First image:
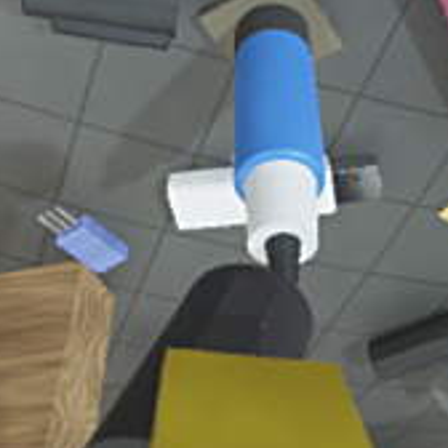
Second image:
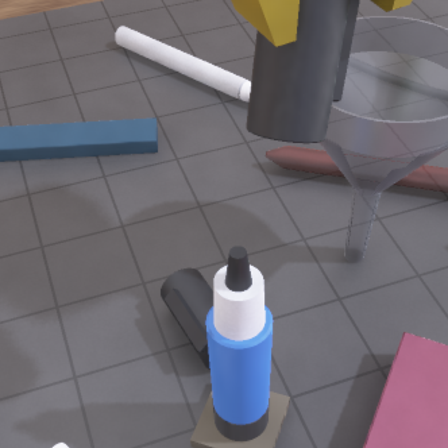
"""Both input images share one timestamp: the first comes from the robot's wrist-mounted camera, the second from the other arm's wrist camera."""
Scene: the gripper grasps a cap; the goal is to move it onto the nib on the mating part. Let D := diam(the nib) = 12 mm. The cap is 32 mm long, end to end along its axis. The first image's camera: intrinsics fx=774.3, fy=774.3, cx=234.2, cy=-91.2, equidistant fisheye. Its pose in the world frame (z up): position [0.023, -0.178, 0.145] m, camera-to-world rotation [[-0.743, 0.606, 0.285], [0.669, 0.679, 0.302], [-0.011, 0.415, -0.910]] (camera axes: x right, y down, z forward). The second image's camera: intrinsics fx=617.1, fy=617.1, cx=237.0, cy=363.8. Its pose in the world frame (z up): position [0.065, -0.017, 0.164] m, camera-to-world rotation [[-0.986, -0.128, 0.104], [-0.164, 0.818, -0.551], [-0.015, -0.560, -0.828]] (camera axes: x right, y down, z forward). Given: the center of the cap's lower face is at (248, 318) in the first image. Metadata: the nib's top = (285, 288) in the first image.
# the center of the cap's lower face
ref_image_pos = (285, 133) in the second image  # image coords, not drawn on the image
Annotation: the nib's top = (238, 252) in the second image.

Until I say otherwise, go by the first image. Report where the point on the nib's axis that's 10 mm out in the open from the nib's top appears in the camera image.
(287, 343)
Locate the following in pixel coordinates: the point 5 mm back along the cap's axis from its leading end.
(238, 340)
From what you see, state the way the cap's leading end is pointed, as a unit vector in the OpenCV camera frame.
[0.25, -0.05, 0.97]
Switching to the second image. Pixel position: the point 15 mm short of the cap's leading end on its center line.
(298, 47)
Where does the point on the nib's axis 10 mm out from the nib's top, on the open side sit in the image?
(237, 214)
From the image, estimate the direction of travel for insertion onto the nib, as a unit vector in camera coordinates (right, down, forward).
[0.01, 0.56, 0.83]
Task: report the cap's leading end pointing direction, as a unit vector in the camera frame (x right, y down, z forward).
[-0.11, 0.85, 0.52]
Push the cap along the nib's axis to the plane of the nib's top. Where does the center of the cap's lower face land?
(281, 202)
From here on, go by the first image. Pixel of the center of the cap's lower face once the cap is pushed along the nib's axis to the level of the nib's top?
(248, 215)
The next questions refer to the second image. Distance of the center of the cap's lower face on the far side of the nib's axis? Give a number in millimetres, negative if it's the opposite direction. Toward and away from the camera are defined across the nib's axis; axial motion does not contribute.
14.9
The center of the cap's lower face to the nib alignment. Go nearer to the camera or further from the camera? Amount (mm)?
14.9 mm nearer
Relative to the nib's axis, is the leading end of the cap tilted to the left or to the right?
left
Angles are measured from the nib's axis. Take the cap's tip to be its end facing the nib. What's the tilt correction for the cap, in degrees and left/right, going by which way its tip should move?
6° right
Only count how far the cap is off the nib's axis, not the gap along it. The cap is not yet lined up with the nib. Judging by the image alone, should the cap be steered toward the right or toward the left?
Toward the left
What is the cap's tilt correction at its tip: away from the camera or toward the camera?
The tip needs 25° away from the camera.
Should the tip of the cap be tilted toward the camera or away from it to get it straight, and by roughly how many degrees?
Away from the camera, 25°
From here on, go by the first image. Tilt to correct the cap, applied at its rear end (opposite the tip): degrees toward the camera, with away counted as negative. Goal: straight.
-22°
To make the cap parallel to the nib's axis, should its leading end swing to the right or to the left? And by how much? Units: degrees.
13 deg left
